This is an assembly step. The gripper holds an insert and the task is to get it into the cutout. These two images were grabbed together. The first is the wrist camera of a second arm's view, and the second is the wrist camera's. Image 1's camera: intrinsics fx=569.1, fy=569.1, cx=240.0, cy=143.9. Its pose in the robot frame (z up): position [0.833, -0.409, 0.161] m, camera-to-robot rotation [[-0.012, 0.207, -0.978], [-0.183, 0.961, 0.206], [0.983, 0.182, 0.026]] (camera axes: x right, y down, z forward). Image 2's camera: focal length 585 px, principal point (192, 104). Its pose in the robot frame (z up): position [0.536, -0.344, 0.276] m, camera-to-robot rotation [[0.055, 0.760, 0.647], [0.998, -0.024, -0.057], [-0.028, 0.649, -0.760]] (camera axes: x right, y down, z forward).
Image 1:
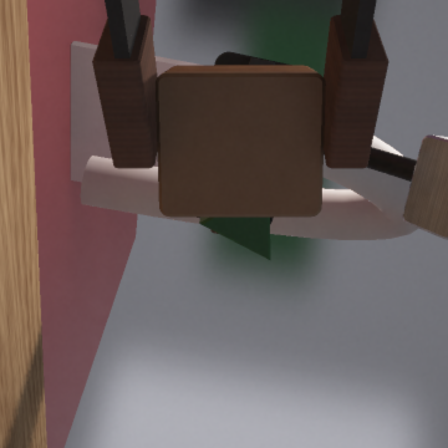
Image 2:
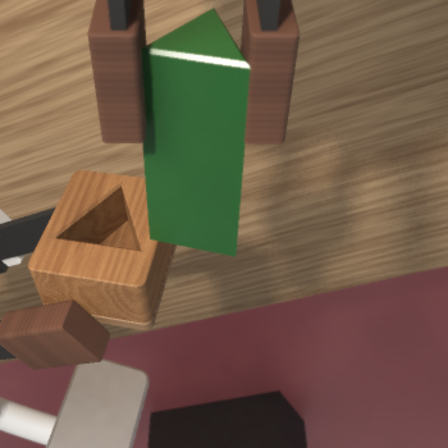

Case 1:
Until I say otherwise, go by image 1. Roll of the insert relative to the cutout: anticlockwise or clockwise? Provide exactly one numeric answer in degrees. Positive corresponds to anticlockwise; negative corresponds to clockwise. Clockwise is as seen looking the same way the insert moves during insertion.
-2
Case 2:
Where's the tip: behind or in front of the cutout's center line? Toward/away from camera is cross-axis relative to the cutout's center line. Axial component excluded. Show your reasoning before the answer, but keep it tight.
Image 1: tip at (246, 222), cutout at (240, 129)
Image 2: tip at (198, 229), cutout at (105, 221)
Let g be the gap along the axis, d the offset away from image 1's camera, and s the offset to the right in image 1
s ≈ 1.1 mm
In image 1 it looks -27.9 mm out along the axis: 0.18 g - 0.98 d + 0.02 s = -27.9
In image 2 it looks -8.8 mm out along the axis: 0.65 g - 0.38 d - 0.66 s = -8.8
Solving: g = 4.7 mm, d = 29.4 mm
Answer: behind
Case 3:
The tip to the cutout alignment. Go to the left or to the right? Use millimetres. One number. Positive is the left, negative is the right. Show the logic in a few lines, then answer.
Tip at (246, 222), cutout at (240, 129)
Gap along the axis ≈ 4.7 mm
Pushed straight in, it lands at (246, 228)
Its miss has a component of 4.0 px to the right
Scale that way ≈ 3.52 px/mm
Offset = 4.0 / 3.52 = 1.1 mm
Answer: 1.1
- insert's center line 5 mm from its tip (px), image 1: (246, 218)
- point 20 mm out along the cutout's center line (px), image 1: (240, 117)
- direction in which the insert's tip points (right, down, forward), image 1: [0.00, 0.15, -0.99]
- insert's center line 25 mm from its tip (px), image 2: (198, 169)
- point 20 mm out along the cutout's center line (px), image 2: (95, 176)
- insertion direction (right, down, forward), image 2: [0.06, 0.77, 0.64]
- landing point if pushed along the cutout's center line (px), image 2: (198, 239)
